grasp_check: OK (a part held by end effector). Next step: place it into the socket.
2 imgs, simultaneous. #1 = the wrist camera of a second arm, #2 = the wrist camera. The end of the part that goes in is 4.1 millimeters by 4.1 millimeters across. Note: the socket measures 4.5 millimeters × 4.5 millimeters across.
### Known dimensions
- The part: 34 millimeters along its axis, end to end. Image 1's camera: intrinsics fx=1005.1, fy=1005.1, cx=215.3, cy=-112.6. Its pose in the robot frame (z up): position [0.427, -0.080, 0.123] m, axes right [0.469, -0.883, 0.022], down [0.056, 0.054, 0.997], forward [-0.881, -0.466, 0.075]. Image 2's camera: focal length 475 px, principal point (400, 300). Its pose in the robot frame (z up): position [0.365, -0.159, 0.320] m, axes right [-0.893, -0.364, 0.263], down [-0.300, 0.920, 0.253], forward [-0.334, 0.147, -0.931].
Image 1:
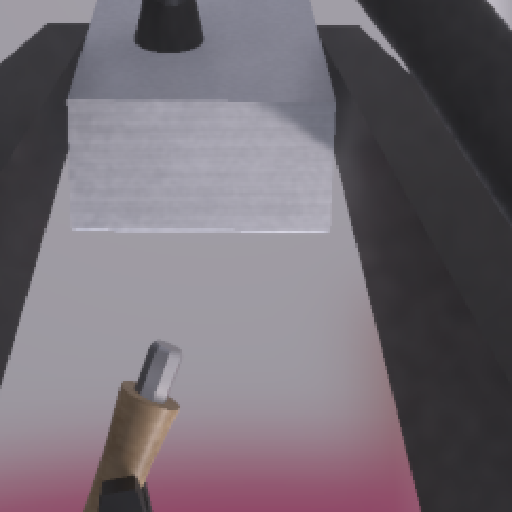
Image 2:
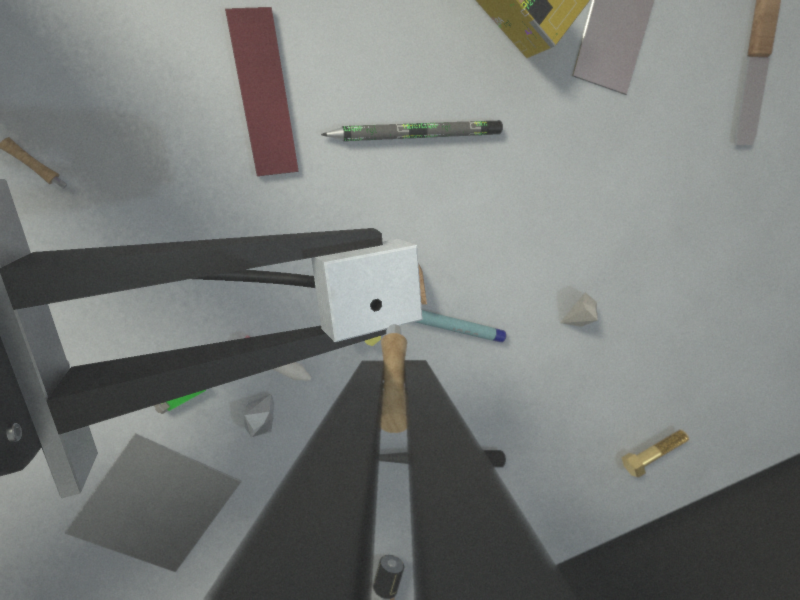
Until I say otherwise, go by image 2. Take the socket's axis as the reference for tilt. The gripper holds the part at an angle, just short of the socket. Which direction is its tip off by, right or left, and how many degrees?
Right, 23 degrees
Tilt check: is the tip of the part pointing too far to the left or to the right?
right
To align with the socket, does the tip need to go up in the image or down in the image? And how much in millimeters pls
up, 0.3 mm
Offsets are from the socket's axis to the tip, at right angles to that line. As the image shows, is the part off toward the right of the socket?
No
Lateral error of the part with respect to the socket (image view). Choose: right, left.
Left
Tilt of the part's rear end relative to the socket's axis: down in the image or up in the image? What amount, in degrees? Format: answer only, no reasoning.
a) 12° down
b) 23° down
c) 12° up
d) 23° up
b
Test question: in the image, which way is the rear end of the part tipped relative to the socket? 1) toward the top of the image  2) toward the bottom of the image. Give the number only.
2
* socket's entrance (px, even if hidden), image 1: (169, 158)
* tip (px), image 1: (168, 345)
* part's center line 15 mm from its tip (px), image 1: (123, 468)
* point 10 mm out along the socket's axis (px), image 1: (169, 230)
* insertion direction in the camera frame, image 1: [0.01, -0.97, -0.25]
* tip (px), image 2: (394, 328)
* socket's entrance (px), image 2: (376, 305)
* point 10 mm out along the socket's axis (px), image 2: (388, 313)
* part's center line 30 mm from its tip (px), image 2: (394, 410)
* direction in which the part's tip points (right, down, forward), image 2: [-0.01, -0.63, 0.78]
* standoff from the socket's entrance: 23.7 mm
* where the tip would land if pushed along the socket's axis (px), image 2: (364, 307)
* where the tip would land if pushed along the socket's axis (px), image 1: (168, 177)
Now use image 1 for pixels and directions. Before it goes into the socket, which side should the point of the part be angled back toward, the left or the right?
It should be angled back toward the left.
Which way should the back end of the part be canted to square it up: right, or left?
It should be canted right.
